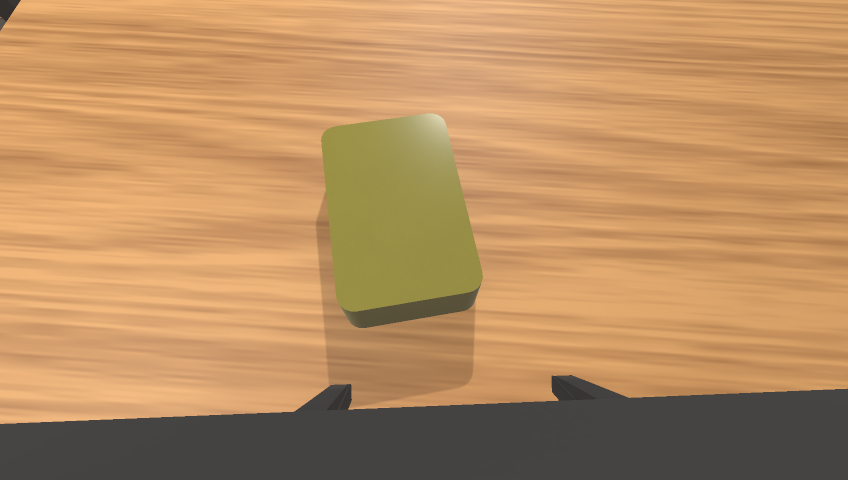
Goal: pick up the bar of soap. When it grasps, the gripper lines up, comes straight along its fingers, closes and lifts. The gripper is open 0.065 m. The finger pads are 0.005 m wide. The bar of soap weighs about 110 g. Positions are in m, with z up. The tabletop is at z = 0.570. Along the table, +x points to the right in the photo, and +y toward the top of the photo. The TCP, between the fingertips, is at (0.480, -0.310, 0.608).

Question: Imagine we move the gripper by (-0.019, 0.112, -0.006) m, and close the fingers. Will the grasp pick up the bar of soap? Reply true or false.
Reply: false
